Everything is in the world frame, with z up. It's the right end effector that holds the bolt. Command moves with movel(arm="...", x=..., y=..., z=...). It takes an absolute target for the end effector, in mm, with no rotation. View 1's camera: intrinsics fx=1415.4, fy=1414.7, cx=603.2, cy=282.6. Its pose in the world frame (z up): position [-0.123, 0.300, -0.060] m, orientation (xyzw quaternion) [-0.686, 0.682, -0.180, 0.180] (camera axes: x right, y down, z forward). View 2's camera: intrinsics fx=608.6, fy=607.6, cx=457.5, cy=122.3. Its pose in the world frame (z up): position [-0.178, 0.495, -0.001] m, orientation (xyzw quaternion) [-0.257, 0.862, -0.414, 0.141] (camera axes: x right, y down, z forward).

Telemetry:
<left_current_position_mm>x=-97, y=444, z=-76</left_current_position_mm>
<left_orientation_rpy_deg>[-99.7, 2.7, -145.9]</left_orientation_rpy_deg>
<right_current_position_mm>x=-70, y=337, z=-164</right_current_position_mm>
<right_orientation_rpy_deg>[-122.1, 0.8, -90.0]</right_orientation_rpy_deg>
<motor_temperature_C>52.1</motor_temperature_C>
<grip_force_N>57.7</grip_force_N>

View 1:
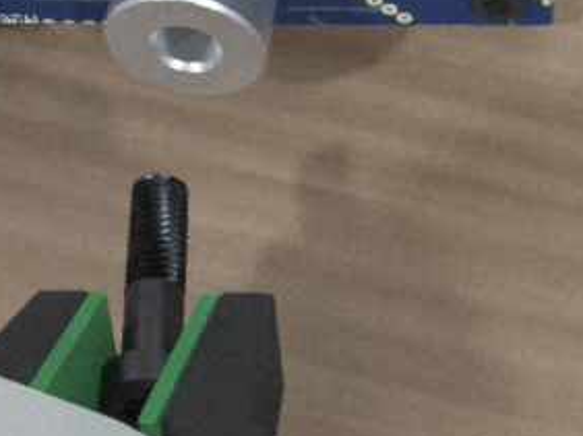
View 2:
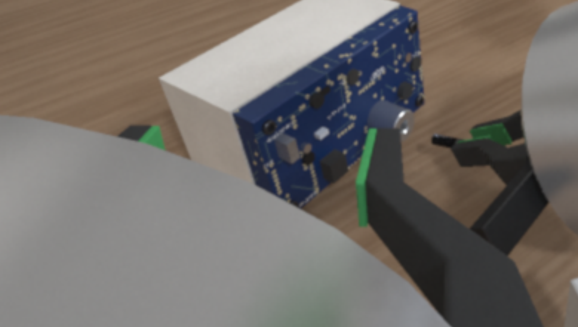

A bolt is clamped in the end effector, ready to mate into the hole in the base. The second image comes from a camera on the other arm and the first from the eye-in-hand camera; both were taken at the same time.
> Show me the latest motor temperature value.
52.1 C
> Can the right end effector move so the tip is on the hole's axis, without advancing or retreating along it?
movel(arm="right", x=-70, y=337, z=-164)
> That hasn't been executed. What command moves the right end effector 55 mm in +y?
movel(arm="right", x=-70, y=392, z=-164)
